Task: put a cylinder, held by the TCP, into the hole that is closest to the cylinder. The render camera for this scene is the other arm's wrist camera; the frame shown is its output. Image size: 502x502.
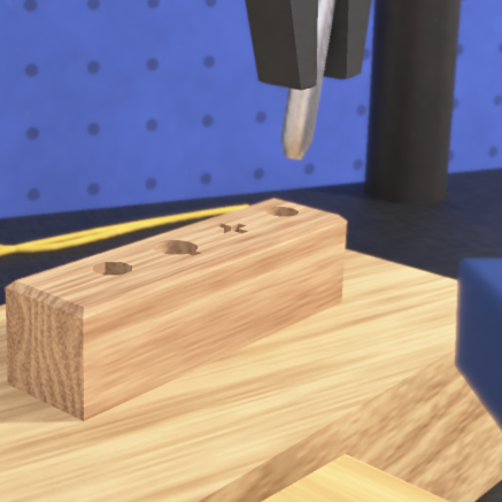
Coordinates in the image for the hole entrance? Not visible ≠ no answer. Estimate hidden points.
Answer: (281, 211)
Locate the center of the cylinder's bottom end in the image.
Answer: (293, 157)
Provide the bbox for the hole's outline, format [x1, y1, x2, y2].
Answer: [265, 206, 298, 216]
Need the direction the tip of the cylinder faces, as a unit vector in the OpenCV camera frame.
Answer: [-0.15, 0.98, 0.16]
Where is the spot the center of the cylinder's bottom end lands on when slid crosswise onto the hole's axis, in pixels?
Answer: (284, 159)
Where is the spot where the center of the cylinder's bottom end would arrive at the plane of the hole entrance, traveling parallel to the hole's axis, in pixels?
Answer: (290, 209)
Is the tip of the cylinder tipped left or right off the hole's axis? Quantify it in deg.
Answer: Left, 7°
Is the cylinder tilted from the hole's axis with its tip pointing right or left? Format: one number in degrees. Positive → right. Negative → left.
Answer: -7
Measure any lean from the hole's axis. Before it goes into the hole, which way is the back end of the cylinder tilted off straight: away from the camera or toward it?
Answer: The back end is tilted 7° away from the camera.
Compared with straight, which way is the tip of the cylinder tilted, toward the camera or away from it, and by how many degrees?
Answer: Toward the camera, 7°
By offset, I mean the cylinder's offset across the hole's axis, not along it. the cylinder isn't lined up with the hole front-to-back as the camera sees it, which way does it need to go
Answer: forward, toward the camera
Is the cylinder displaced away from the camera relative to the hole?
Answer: Yes
